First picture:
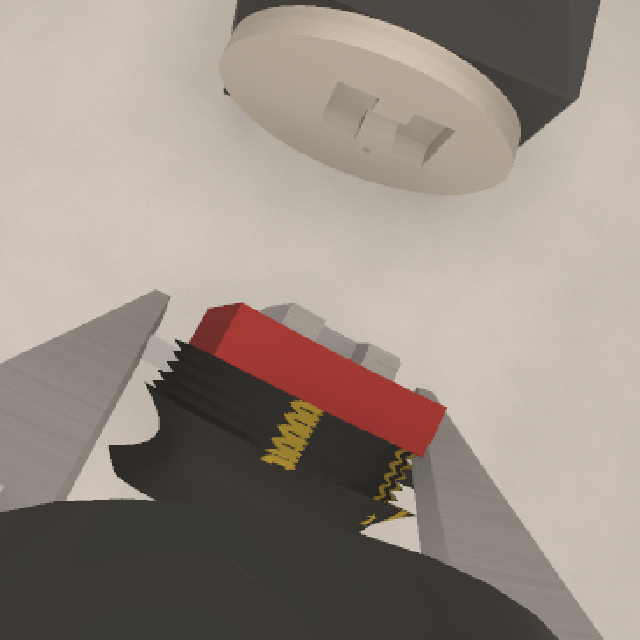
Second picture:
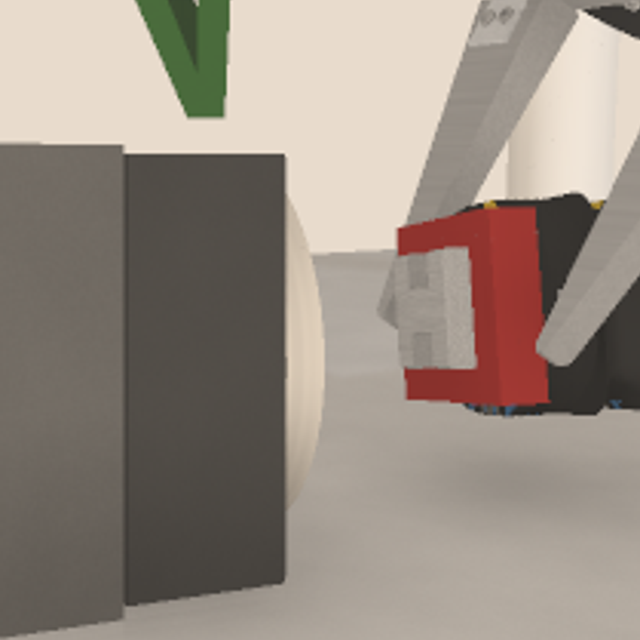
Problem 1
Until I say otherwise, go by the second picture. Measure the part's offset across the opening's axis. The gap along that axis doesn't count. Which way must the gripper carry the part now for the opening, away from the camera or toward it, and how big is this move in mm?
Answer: Toward the camera, 5.4 mm.

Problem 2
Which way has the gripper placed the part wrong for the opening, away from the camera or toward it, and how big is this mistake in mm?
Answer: Away from the camera, 5.4 mm.

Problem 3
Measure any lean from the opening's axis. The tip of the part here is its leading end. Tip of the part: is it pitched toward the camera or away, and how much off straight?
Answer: Away, 6°

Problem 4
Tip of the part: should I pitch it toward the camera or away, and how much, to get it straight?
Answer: Toward, 6°
